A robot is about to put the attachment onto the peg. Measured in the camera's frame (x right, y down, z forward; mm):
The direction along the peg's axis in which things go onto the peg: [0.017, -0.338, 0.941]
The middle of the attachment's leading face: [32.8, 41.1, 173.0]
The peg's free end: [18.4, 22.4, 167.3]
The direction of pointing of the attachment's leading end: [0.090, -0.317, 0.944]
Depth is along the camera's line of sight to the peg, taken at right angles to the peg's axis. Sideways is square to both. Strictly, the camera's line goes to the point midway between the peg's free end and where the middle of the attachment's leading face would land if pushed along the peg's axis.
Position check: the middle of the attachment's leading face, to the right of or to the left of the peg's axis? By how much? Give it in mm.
9 mm right
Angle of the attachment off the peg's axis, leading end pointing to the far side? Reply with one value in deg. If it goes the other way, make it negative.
2.2
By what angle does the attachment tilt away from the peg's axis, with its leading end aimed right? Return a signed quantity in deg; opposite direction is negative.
3.7
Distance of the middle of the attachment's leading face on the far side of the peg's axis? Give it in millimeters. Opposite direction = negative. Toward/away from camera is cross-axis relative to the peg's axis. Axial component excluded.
23
